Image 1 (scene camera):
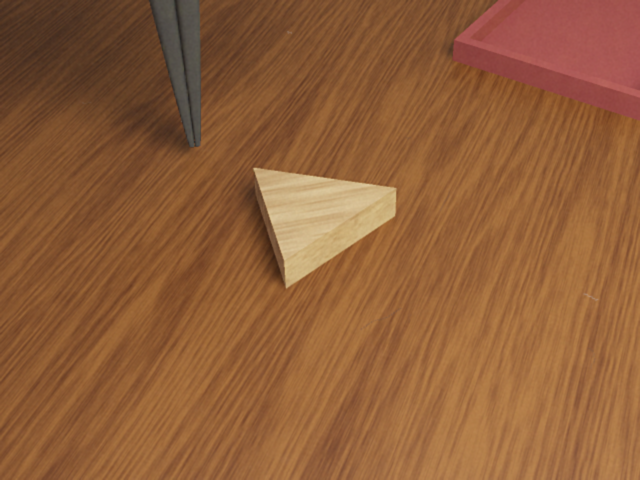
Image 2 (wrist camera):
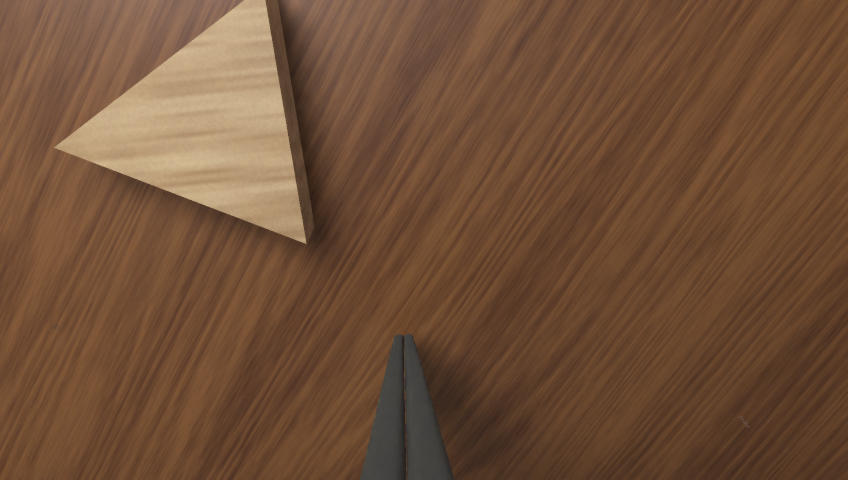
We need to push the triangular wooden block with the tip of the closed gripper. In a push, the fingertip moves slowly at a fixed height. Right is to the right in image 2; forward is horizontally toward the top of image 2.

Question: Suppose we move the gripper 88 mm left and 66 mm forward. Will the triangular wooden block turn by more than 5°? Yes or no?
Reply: Yes

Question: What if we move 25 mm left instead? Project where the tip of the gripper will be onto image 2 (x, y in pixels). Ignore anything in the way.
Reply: (317, 356)

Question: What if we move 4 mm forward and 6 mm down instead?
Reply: (403, 331)
